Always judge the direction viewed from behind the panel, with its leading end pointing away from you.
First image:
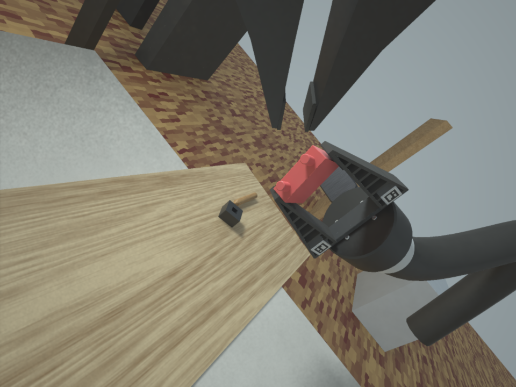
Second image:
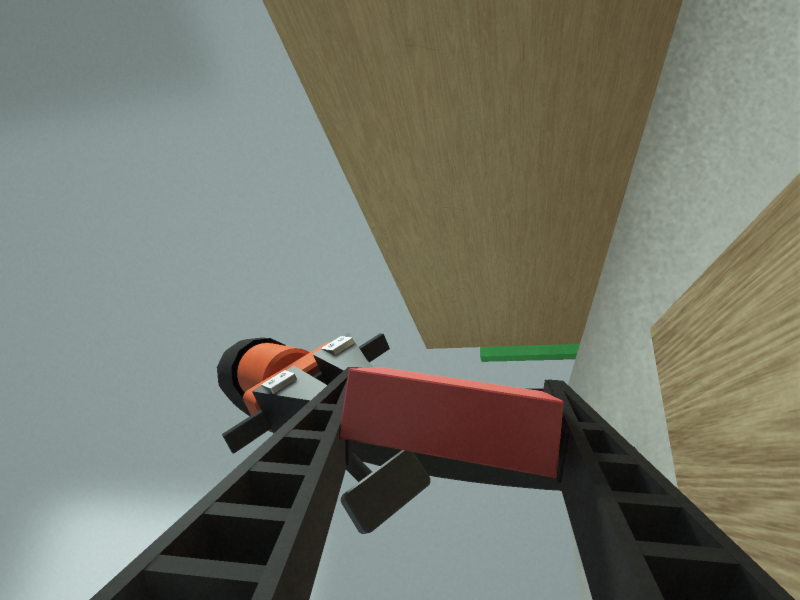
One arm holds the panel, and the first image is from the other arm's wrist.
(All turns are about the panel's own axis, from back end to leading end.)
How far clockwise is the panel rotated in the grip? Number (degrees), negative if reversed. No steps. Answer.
5
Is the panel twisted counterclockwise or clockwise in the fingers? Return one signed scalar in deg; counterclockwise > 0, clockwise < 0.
-5
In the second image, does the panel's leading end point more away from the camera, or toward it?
away
